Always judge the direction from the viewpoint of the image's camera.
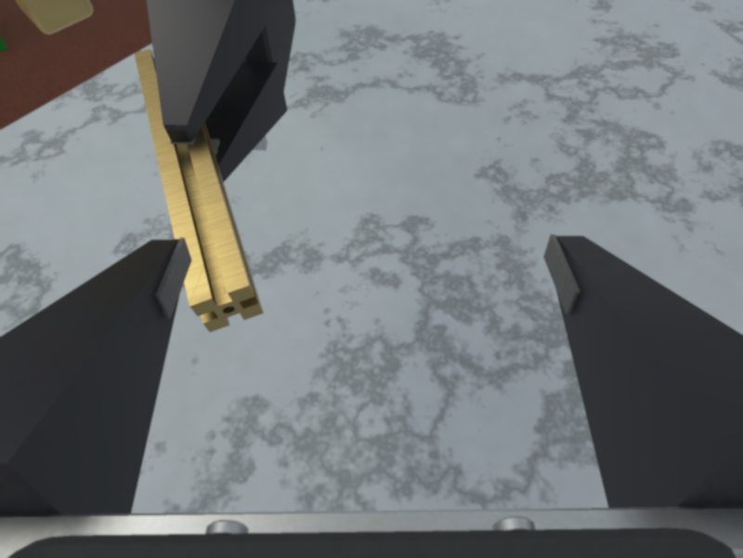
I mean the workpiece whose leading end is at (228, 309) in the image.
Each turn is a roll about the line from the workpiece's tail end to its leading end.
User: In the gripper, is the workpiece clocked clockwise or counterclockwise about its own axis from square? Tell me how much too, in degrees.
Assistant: Counterclockwise, 2 degrees

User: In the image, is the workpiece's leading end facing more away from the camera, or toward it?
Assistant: Toward
